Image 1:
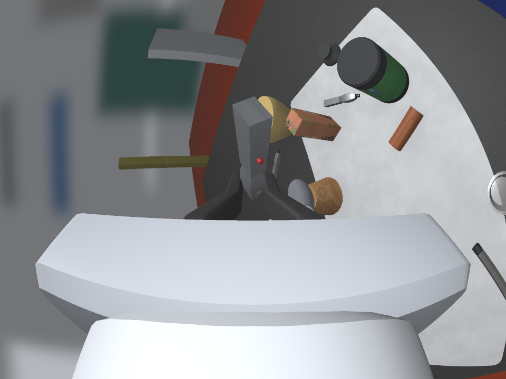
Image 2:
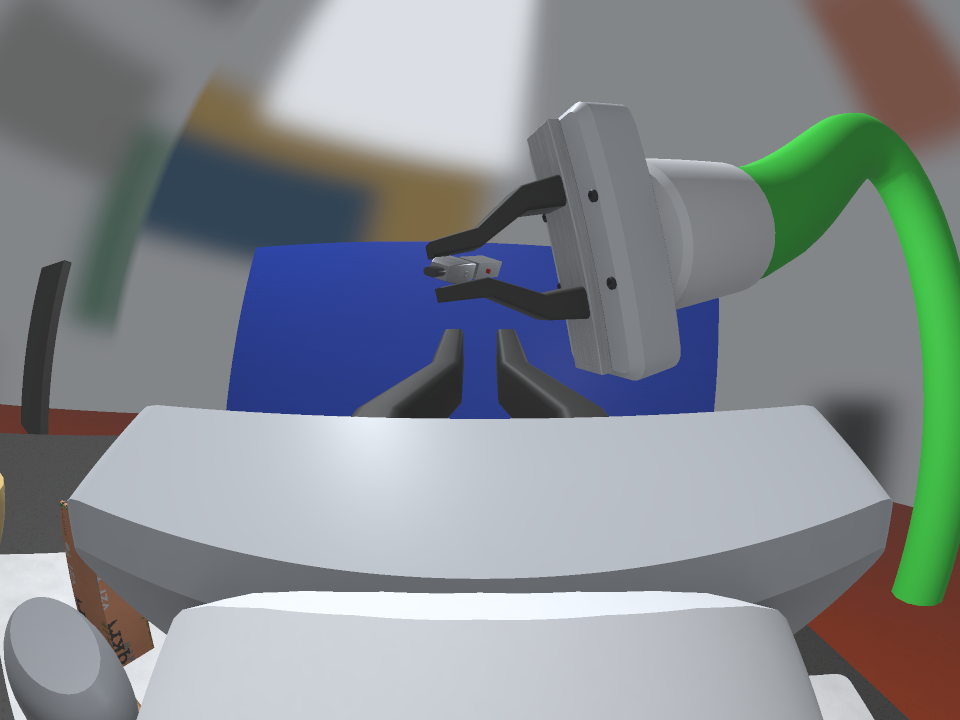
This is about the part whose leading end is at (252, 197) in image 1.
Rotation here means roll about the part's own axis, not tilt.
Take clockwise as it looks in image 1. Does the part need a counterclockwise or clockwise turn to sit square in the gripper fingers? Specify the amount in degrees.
30° clockwise

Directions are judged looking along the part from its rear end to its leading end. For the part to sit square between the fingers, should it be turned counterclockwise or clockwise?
clockwise
